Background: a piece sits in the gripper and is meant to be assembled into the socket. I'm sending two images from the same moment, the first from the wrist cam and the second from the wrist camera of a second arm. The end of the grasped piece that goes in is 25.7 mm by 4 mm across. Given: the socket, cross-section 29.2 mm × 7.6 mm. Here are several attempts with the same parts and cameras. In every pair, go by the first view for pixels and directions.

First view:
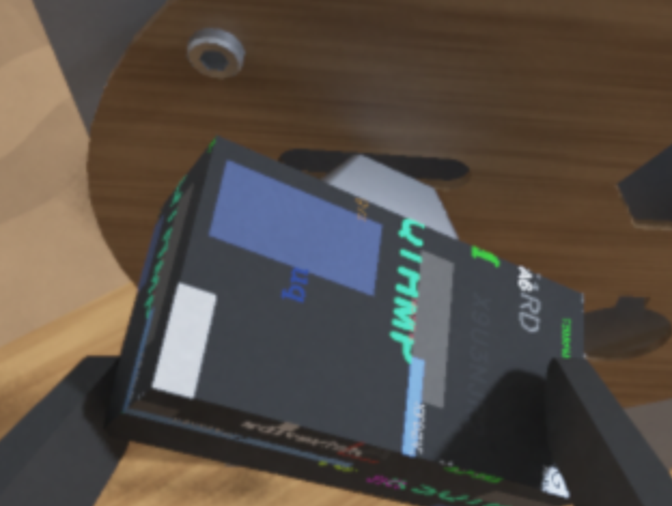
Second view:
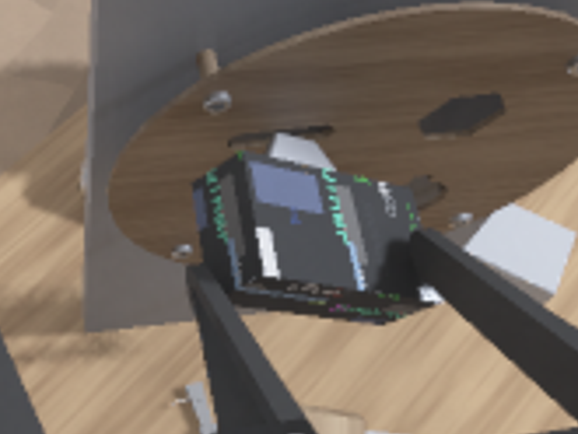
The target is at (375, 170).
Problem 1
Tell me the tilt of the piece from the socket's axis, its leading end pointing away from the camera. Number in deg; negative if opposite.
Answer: -3
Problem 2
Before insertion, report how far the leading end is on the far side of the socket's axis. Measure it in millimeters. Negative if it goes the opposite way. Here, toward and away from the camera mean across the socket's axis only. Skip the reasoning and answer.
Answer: -1.2
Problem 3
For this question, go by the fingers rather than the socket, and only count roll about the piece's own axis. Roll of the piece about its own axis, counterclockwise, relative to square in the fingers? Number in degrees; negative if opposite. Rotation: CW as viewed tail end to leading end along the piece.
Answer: -30
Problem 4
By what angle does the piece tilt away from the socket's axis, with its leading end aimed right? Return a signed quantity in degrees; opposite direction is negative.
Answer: 3

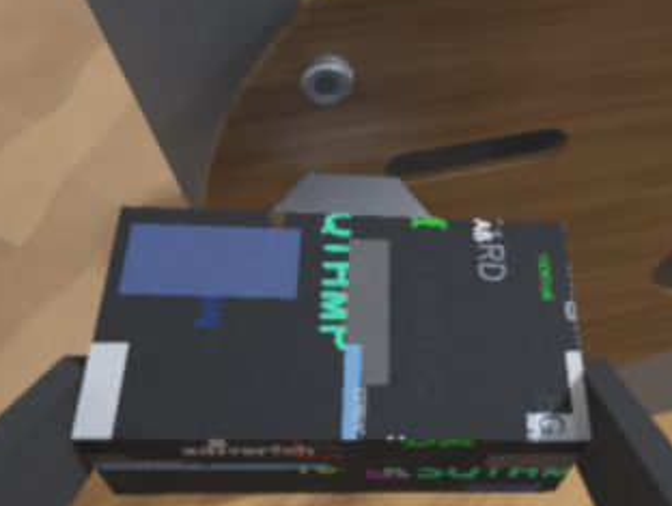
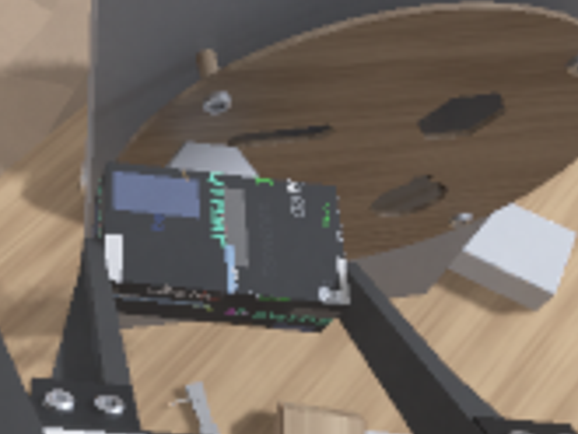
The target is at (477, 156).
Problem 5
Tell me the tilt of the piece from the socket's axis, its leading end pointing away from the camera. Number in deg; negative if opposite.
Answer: 1
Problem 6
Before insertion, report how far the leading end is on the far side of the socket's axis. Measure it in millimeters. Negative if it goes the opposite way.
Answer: -3.0
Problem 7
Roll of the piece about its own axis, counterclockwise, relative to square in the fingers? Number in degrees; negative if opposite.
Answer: -1
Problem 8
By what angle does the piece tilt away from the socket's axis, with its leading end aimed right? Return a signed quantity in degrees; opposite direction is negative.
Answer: 10

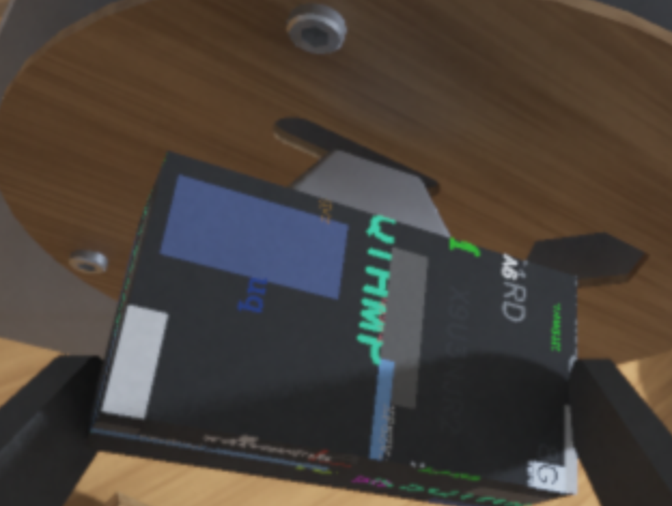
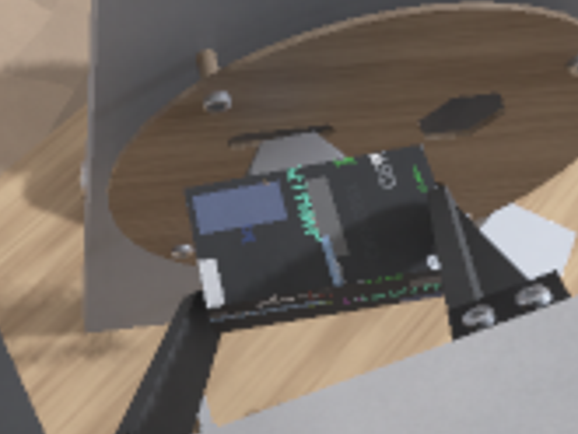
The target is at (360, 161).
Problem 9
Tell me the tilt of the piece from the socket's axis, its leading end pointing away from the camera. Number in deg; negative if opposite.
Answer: 0
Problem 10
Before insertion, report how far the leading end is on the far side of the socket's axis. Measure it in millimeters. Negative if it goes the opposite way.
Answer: -4.6
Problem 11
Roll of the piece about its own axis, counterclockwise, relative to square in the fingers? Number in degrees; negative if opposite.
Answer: -23
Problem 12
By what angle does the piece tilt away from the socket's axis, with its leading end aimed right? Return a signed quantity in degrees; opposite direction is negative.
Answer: 1

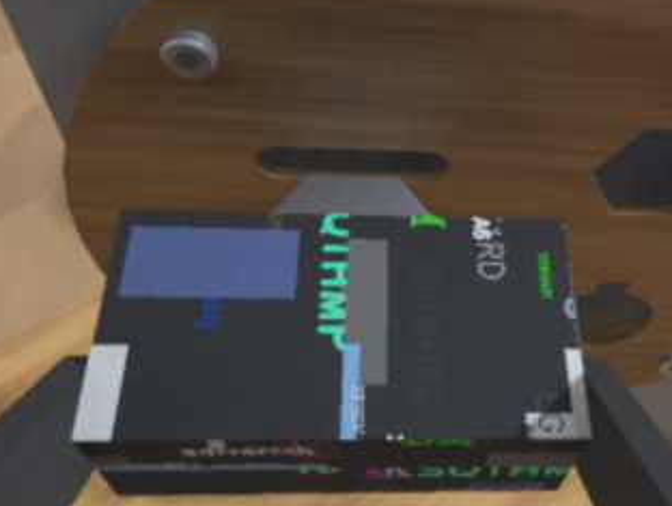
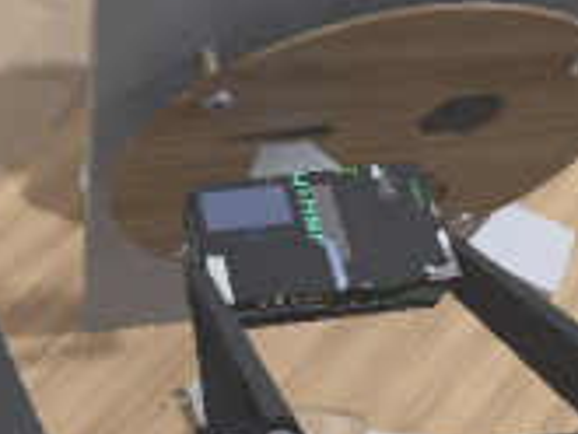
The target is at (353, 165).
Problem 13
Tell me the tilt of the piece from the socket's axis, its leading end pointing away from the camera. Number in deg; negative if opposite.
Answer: 0
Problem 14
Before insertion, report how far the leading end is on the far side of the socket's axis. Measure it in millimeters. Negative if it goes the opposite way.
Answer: 0.0
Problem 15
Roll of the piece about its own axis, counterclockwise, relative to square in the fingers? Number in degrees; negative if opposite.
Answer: 0
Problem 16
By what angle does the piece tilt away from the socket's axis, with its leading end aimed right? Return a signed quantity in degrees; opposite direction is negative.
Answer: 0

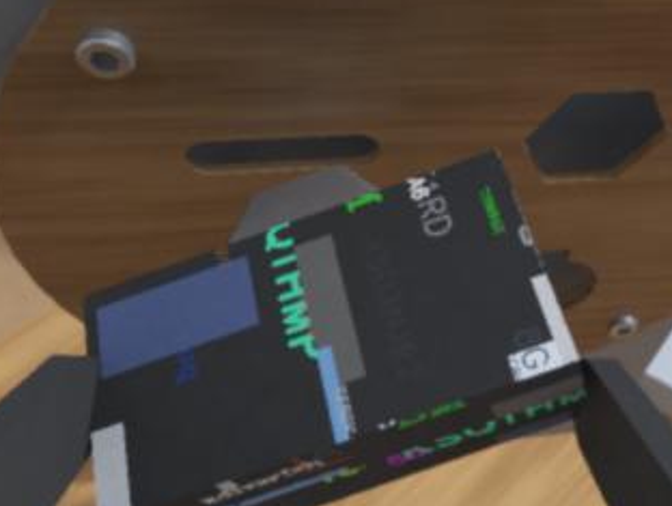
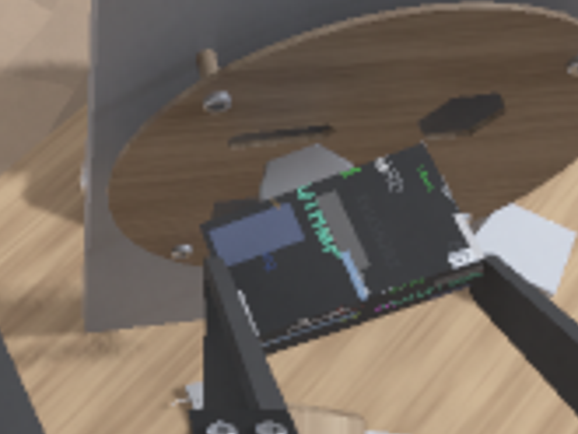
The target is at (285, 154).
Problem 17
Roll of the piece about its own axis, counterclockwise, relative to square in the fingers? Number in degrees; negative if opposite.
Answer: 17
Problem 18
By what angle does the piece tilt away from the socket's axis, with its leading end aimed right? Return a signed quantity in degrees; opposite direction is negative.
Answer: -7

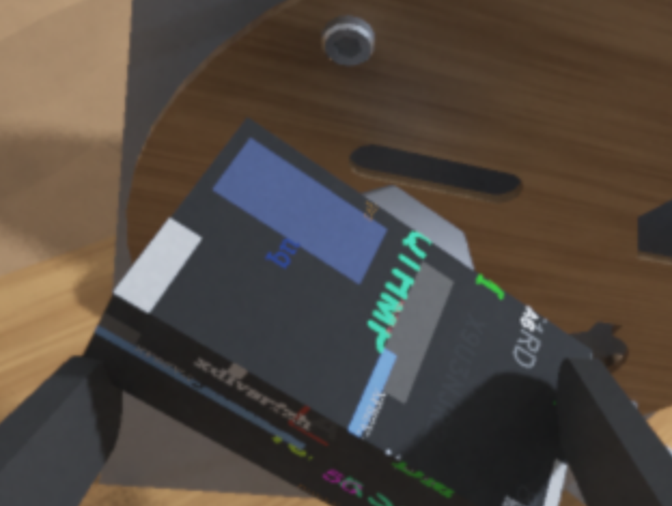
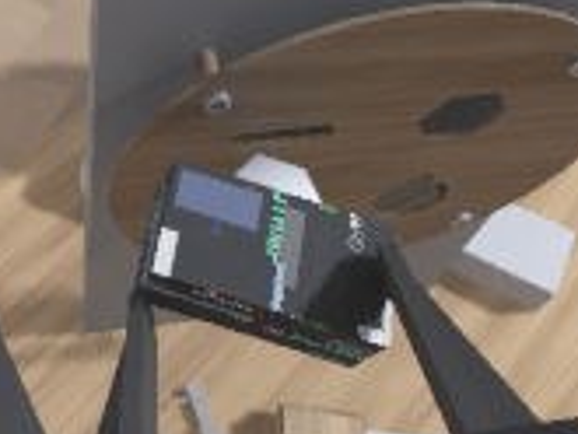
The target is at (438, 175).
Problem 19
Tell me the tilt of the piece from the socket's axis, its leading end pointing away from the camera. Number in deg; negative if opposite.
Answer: 7
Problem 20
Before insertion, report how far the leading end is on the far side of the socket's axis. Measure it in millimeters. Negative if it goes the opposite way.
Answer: 0.8
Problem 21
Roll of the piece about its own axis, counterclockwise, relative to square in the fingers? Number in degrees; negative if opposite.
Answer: -28
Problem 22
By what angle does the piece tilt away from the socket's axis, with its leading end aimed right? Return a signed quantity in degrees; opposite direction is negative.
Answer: 20
